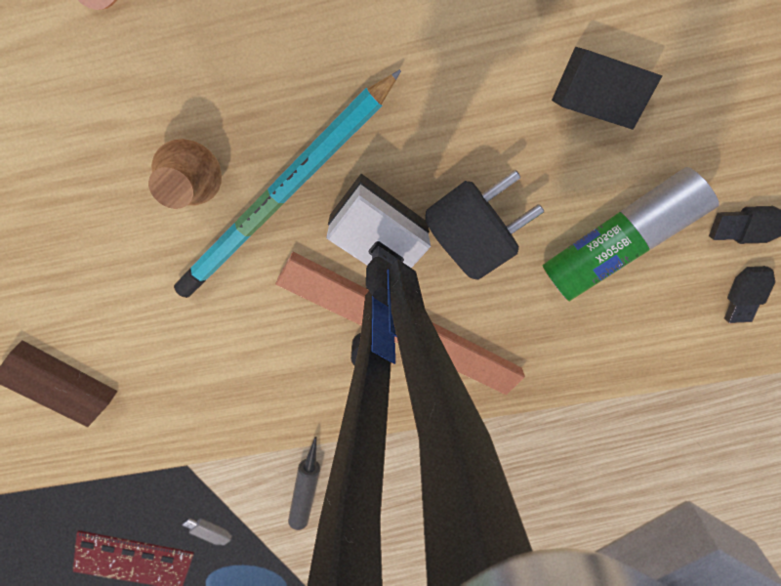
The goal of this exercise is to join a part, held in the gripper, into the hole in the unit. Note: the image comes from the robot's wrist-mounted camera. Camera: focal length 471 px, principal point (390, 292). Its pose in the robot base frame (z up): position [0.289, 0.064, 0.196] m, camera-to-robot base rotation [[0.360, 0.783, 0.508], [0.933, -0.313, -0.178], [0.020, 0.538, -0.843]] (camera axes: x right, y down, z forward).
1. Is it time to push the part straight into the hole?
Yes. It's lined up and straight, so guide it straight in.
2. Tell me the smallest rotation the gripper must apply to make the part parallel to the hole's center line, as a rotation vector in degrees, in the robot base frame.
[0, 0, 0]
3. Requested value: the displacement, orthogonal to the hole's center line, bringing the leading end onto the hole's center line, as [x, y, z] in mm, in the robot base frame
[-0.2, -0.1, 0.0]
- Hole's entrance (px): (386, 255)
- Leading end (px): (386, 257)
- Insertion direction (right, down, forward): [-0.02, -0.54, 0.84]
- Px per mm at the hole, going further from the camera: 2.2
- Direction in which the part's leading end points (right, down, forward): [-0.02, -0.54, 0.84]
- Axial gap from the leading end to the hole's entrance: 0.0011 m
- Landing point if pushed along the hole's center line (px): (386, 256)
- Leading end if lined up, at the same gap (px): (386, 257)
